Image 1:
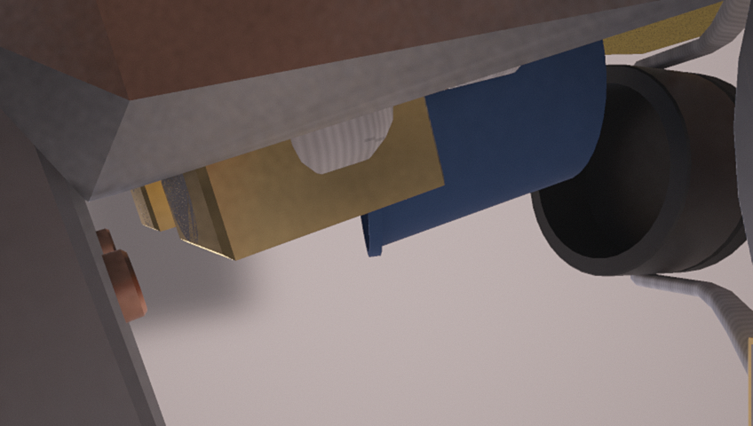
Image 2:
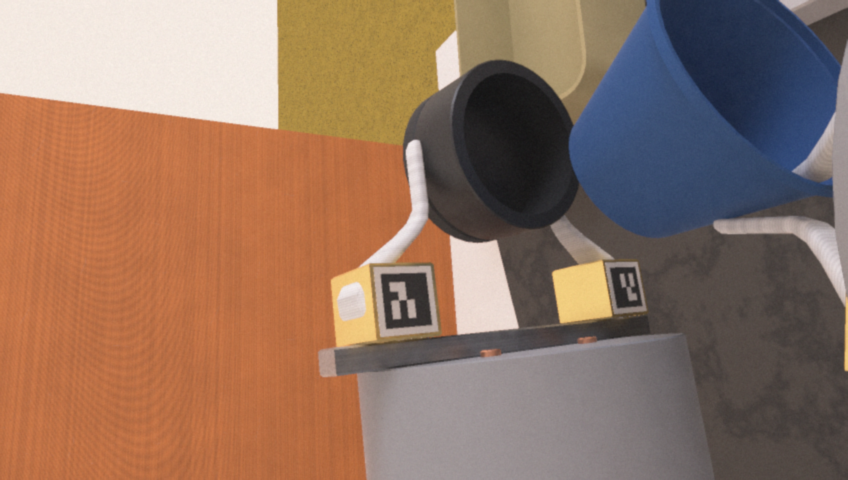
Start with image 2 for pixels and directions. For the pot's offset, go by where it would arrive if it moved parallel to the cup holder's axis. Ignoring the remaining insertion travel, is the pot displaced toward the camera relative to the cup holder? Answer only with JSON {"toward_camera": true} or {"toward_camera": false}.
{"toward_camera": false}
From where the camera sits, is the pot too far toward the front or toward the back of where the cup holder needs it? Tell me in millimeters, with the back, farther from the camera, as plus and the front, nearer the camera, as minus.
+10 mm
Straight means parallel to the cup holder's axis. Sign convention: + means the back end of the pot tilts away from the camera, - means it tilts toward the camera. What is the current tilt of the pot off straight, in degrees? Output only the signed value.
-2
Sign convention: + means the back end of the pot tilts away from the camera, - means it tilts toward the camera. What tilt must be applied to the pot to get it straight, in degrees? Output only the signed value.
+2
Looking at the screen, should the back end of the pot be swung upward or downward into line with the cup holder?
downward
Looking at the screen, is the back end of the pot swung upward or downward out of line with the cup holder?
upward
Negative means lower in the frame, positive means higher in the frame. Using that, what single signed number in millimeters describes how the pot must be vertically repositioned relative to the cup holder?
+17 mm
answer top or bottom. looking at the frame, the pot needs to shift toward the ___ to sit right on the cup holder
top
